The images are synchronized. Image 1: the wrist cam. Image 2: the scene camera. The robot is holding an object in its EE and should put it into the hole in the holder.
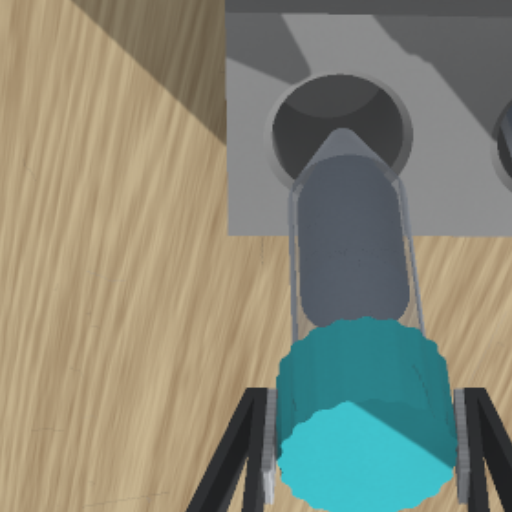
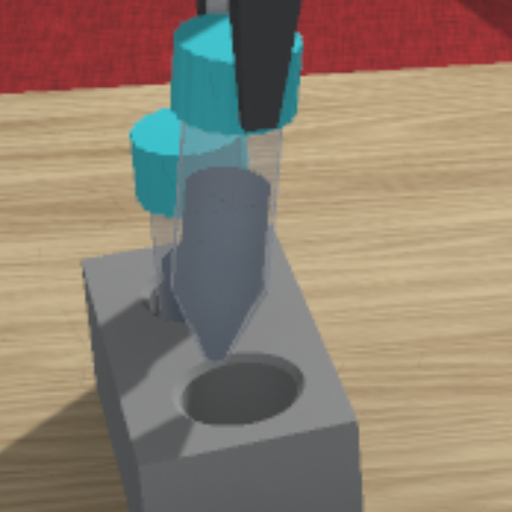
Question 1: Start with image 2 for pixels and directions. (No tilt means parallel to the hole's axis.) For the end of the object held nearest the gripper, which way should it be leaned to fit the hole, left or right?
left
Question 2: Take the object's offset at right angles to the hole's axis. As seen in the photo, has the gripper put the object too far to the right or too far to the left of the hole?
It has put it too far to the left.
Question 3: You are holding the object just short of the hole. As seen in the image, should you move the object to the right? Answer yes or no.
Yes
